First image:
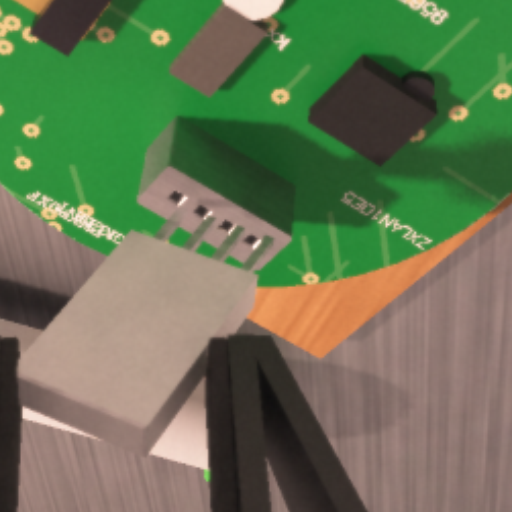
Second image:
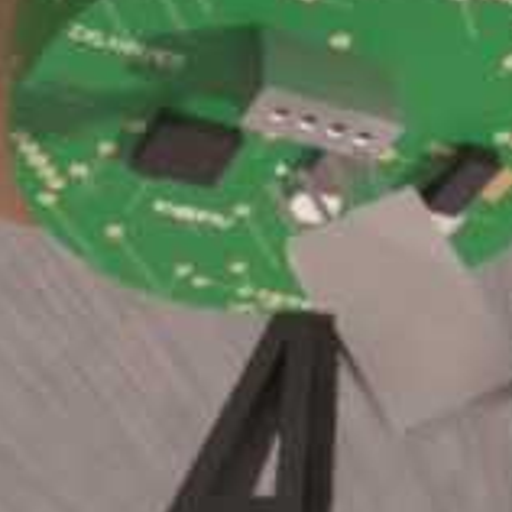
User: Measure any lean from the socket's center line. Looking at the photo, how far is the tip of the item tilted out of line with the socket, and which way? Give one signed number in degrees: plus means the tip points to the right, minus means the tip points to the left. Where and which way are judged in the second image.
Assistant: -21°
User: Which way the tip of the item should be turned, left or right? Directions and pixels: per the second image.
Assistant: It should be turned to the right.
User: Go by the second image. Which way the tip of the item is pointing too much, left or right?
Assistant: It points too much to the left.
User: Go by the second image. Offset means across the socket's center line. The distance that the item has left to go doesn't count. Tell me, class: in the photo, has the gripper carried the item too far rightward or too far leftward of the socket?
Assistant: It has carried it too far leftward.
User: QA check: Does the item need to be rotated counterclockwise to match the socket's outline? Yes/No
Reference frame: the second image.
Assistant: No
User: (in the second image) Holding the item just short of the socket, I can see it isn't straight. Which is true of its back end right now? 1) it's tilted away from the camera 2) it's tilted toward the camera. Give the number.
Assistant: 1
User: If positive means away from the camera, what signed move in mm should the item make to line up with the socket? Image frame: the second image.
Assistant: -2.5 mm
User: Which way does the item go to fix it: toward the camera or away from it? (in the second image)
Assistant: Toward the camera, 2.5 mm.
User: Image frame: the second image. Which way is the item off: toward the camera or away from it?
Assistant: Away from the camera, 2.5 mm.
